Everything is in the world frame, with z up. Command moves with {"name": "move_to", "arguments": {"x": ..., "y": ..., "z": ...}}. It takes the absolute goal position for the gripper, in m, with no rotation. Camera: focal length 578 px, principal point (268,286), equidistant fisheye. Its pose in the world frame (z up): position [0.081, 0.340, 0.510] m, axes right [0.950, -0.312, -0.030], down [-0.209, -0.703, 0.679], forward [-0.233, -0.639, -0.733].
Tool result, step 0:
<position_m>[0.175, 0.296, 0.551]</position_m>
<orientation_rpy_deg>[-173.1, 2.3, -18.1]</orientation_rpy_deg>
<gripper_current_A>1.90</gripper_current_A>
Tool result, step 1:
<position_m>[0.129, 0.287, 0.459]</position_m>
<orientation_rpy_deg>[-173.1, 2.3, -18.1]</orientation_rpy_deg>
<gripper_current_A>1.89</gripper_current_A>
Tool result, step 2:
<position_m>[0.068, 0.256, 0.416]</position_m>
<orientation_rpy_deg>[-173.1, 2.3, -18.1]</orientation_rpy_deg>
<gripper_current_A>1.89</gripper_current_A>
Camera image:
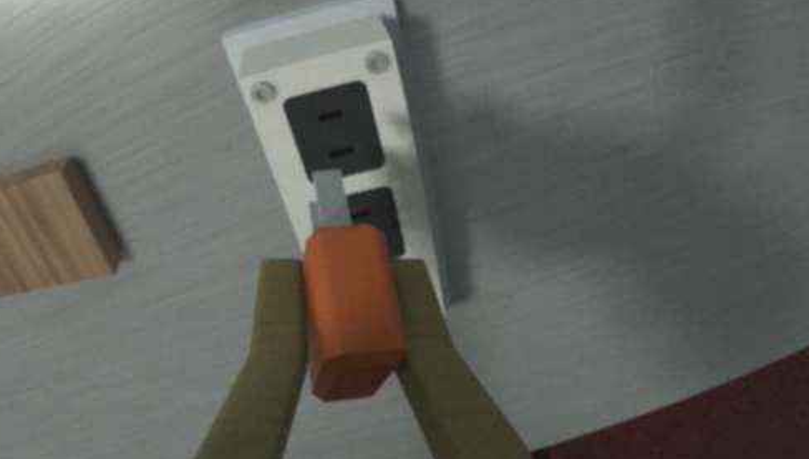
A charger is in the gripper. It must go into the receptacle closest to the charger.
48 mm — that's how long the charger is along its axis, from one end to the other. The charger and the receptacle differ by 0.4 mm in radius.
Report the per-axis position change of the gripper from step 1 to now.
[-0.061, -0.031, -0.043]
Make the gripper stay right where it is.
{"name": "move_to", "arguments": {"x": 0.068, "y": 0.256, "z": 0.416}}
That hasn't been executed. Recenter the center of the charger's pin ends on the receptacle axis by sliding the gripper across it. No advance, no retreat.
{"name": "move_to", "arguments": {"x": 0.072, "y": 0.249, "z": 0.416}}
